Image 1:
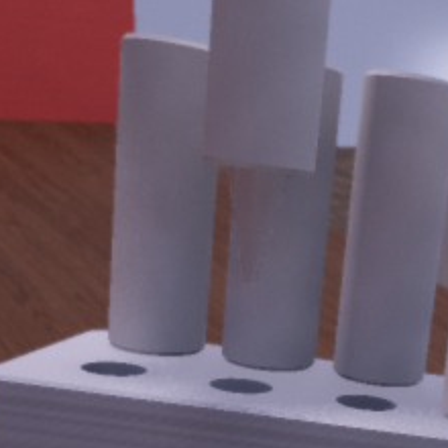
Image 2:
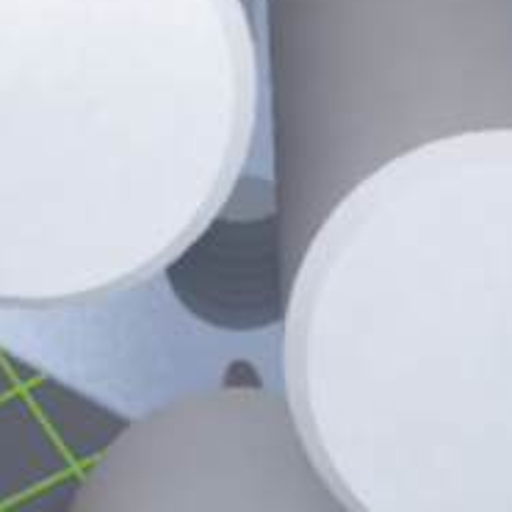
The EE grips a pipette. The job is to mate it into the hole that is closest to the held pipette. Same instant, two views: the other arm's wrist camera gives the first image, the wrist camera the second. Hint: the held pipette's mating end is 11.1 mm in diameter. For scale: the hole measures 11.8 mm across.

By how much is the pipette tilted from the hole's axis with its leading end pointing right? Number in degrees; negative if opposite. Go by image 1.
0
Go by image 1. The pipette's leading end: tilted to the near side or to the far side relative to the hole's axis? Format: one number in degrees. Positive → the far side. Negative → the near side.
0
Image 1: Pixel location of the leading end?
(249, 284)
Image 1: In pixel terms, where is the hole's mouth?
(241, 385)
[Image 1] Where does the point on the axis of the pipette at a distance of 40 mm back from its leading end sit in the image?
(267, 56)
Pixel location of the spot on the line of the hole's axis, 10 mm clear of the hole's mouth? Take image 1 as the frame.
(245, 334)
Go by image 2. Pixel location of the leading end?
(240, 376)
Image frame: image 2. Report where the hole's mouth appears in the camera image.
(240, 252)
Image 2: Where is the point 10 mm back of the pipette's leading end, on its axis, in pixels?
(240, 456)
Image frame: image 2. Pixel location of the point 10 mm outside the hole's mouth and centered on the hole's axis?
(240, 311)
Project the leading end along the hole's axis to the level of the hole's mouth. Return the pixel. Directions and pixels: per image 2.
(240, 253)
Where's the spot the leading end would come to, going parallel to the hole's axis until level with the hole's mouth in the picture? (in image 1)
(241, 385)
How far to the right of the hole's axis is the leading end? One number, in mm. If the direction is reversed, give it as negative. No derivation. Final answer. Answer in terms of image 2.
0.0
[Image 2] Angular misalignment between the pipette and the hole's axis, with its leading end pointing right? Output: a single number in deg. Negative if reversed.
0
